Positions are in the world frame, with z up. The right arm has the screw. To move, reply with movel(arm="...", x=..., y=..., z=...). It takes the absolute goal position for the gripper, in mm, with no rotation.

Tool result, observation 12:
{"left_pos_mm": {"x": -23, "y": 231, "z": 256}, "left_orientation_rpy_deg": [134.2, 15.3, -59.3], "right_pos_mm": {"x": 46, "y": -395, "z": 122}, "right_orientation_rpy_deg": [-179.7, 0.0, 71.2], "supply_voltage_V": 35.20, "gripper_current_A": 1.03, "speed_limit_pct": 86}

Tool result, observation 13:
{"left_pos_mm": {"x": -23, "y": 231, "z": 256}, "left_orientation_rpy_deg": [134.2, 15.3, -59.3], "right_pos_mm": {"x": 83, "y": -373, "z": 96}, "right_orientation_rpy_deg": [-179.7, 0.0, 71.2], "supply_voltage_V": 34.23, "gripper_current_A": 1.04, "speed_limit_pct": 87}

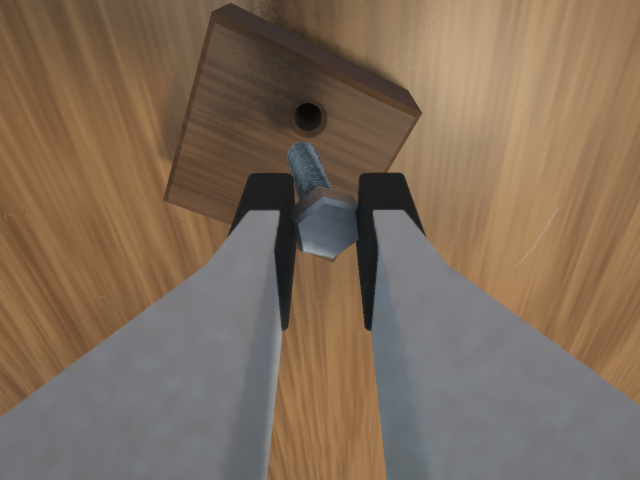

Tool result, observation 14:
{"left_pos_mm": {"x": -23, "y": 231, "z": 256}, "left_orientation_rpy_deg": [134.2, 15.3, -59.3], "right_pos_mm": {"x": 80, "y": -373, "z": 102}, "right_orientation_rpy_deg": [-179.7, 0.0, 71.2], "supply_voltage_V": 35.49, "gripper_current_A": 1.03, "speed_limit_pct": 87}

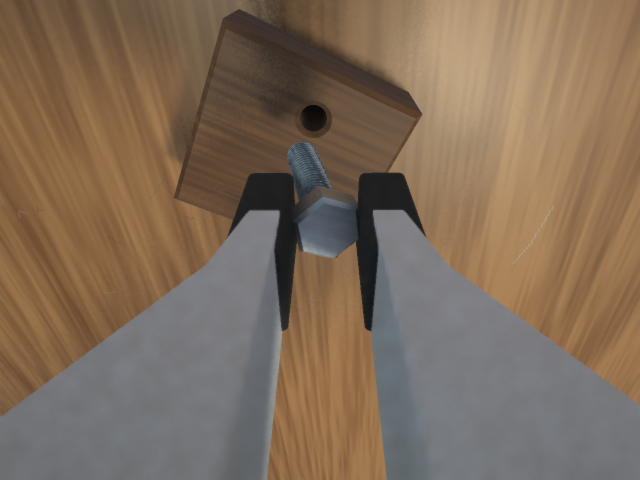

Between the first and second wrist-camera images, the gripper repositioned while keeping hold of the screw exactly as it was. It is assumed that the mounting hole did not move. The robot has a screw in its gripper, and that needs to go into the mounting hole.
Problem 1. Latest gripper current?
1.03 A
